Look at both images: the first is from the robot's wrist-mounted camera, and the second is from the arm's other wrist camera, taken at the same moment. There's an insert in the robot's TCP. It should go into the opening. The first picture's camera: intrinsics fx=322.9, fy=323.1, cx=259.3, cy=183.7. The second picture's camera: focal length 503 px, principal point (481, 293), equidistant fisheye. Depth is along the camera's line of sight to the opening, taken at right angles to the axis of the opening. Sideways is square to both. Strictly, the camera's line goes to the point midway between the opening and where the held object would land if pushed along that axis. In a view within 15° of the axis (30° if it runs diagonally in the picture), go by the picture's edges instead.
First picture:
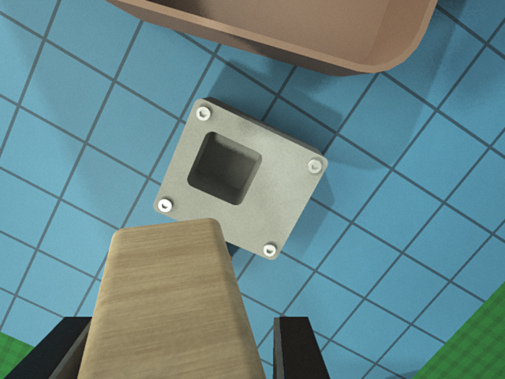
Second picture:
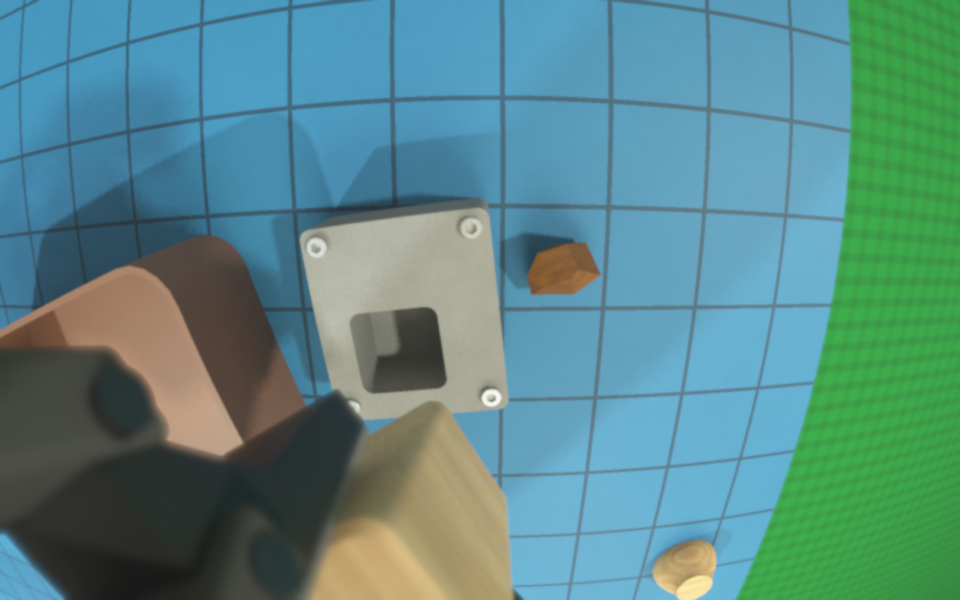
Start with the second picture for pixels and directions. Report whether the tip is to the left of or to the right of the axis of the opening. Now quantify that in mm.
13.5 mm right
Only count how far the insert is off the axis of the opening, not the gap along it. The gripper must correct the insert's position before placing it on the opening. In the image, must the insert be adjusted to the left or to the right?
To the left
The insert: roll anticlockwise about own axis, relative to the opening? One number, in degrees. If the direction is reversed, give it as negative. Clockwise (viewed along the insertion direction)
25
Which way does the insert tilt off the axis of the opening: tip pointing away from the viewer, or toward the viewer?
Away
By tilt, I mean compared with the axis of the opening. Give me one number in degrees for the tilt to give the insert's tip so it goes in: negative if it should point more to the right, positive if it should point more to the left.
+6°
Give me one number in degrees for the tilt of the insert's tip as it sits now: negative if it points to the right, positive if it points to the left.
-6°
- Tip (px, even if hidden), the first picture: (172, 262)
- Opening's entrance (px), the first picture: (224, 169)
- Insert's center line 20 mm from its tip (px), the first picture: (174, 317)
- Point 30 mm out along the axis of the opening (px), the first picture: (216, 189)
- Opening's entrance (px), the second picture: (398, 352)
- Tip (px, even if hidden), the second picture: (418, 484)
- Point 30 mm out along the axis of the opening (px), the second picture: (381, 397)
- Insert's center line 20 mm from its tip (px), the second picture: (401, 526)
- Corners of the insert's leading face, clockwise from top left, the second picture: (334, 460), (437, 401), (505, 504), (402, 556)
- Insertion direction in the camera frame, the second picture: [0.00, -0.29, 0.96]
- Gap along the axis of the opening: 64.3 mm
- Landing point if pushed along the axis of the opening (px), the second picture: (441, 356)
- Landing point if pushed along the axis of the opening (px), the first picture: (207, 191)
